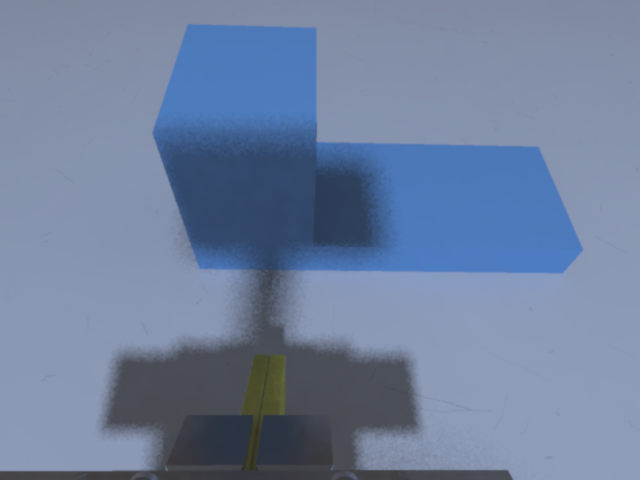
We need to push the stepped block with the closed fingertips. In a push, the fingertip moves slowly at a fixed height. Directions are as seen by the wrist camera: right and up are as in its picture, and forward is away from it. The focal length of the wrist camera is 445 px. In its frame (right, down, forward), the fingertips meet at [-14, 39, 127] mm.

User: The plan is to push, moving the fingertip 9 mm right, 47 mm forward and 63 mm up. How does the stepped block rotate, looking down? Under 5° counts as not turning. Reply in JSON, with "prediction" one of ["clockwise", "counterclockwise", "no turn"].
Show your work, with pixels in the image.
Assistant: The push goes from [270, 377] to [305, 178].
In the image, it goes mostly up.
The center of mass is at [322, 174]. Projected to the push's height, it's at [322, 180].
The push's line passes left of the center of mass.
Pushing up, left of the center of mass, turns it clockwise.
Answer: {"prediction": "clockwise"}
